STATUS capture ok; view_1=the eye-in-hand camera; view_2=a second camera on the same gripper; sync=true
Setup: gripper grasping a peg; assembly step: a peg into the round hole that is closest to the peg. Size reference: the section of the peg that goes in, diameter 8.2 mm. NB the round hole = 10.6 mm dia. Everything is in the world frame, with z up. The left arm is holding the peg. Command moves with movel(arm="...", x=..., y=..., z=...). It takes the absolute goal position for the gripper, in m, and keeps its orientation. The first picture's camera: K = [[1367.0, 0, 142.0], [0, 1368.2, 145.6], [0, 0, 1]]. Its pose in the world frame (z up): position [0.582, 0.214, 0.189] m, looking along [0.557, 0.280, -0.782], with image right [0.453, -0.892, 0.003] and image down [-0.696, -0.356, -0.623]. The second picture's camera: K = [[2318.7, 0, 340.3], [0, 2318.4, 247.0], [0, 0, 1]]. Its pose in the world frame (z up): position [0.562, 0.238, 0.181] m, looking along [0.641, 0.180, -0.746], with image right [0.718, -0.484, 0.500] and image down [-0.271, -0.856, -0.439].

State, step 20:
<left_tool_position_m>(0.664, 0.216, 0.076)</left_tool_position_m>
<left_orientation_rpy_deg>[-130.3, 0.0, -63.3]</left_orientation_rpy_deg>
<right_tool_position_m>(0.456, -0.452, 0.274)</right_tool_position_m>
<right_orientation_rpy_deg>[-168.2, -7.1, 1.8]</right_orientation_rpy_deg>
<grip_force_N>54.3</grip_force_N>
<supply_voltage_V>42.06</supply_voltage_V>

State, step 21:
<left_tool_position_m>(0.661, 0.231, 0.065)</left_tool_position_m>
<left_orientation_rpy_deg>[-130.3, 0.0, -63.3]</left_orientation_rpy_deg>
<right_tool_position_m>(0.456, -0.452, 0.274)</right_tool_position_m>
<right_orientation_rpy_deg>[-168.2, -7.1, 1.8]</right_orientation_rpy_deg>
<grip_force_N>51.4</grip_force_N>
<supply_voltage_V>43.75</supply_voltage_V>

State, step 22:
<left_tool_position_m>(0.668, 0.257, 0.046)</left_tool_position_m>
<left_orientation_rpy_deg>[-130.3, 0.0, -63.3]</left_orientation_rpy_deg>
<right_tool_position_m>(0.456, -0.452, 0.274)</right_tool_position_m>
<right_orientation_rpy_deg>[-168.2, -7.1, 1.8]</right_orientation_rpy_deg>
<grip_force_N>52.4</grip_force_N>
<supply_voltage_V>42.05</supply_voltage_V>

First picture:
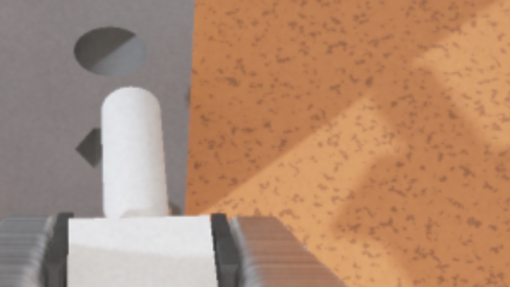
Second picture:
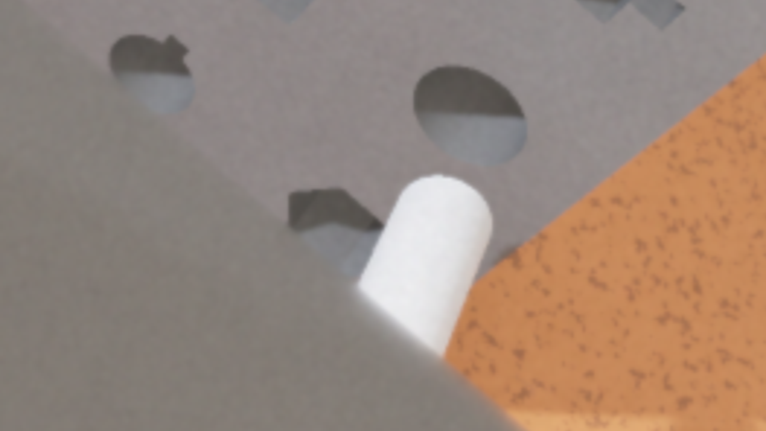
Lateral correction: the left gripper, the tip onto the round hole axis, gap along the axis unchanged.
movel(arm="left", x=0.667, y=0.260, z=0.047)
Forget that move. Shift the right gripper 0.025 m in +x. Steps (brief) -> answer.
Now at (0.456, -0.452, 0.274)
Move by (0.025, 0.000, 0.000)
x: 0.456 + 0.025 = 0.481
y: -0.452 + 0.000 = -0.452
z: 0.274 + 0.000 = 0.274
Answer: movel(arm="right", x=0.481, y=-0.452, z=0.274)
